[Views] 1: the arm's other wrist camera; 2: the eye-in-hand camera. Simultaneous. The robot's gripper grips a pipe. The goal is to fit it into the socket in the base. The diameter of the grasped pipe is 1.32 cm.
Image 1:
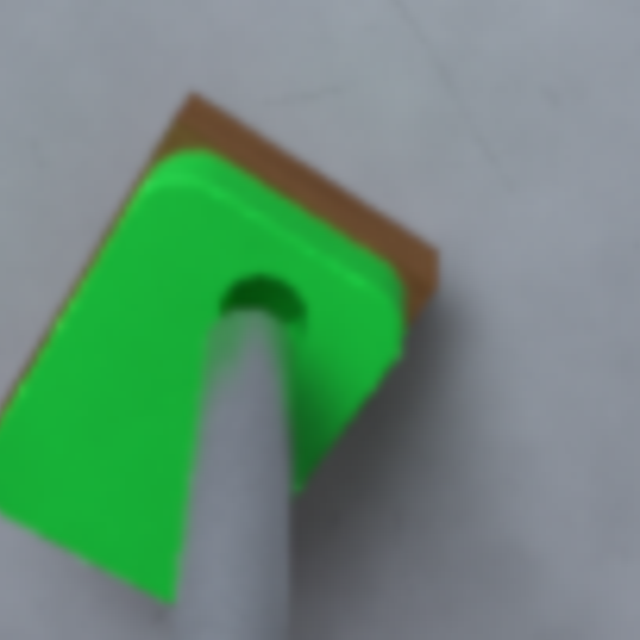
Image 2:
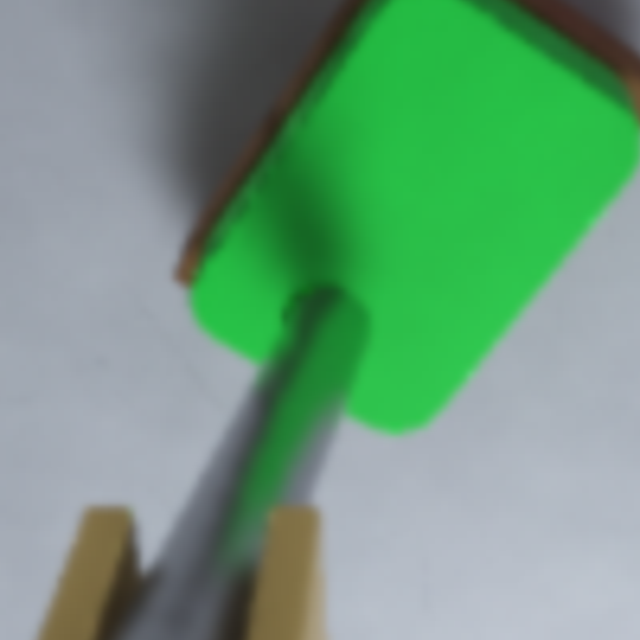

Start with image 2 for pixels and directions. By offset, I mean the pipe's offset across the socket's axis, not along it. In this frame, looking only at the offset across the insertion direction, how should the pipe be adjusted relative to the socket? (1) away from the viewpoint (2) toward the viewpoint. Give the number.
1

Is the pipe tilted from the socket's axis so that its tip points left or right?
right

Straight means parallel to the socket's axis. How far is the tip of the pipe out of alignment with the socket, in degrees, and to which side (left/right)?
6 degrees, right

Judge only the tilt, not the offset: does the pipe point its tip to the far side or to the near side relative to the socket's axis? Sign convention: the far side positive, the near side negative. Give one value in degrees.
9

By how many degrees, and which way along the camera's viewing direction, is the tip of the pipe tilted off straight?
9° away from the camera

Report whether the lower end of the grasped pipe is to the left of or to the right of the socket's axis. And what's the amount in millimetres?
1.0 mm right

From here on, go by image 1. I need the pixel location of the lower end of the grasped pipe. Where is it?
(249, 347)

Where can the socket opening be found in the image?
(263, 316)

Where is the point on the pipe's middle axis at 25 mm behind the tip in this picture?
(242, 447)

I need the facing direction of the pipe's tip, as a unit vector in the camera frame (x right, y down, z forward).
[-0.08, -0.62, 0.78]

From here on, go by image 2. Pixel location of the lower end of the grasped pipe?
(330, 327)

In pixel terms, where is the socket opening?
(324, 321)

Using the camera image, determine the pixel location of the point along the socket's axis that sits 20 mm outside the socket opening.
(314, 387)

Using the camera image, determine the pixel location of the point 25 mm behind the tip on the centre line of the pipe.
(302, 388)

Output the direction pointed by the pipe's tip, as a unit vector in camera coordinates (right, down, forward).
[0.08, -0.33, 0.94]

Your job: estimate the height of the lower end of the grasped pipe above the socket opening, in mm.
6.2

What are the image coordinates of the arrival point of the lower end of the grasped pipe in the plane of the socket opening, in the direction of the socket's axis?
(333, 308)

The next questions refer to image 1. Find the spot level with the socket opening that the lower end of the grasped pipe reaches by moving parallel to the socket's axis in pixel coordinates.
(254, 331)
